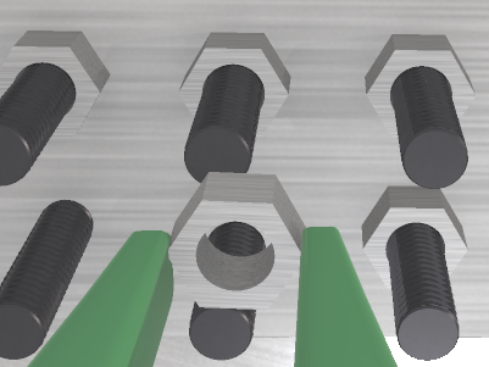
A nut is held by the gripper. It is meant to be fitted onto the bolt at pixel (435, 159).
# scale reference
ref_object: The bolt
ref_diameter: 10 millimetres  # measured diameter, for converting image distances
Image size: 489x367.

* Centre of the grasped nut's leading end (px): (240, 223)
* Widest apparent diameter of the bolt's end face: 66 px
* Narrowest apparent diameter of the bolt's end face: 60 px
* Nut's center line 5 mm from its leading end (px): (237, 242)
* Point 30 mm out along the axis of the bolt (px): (460, 274)
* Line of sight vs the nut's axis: 30 degrees
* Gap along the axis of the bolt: 4.6 mm
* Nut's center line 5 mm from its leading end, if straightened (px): (237, 242)
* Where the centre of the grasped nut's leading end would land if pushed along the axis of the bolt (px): (243, 207)
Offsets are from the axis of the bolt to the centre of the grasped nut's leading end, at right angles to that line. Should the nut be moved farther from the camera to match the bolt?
No
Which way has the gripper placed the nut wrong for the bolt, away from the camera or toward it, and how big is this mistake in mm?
Away from the camera, 7.2 mm.
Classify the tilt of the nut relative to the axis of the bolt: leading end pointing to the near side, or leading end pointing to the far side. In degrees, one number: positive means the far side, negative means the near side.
0
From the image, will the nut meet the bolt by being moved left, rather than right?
No
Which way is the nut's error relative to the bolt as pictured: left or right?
Left
